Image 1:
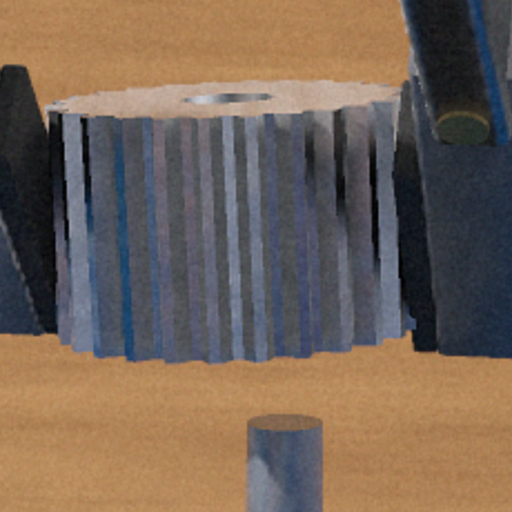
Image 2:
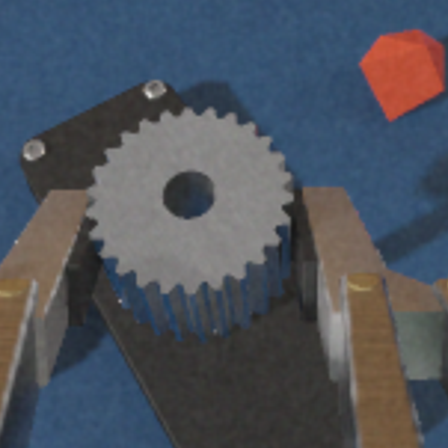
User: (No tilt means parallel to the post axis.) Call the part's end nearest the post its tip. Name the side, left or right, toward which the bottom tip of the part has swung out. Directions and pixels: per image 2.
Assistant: right
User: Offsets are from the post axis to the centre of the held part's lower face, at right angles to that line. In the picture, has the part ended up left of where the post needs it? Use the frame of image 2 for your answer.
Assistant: Yes
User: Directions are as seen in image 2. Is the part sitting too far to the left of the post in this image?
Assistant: Yes
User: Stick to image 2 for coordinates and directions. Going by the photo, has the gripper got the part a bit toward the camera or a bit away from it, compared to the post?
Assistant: A bit toward the camera, 7.6 mm.
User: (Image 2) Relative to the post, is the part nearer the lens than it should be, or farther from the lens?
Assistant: Nearer
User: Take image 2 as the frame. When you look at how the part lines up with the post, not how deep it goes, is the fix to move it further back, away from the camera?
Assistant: Yes
